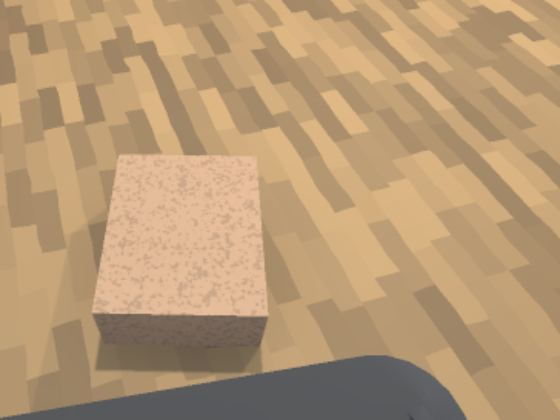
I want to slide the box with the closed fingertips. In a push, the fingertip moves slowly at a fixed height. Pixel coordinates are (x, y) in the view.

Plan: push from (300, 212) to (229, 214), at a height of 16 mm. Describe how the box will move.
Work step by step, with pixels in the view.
In the view, it goes mostly left.
The center of mass is at (184, 244). Projected to the push's height, it's at (184, 238).
The push's line passes above the center of mass.
Pushing left, above the center of mass, turns it counterclockwise.
Answer: It slides, and turns counterclockwise by about 10° (seen from above).
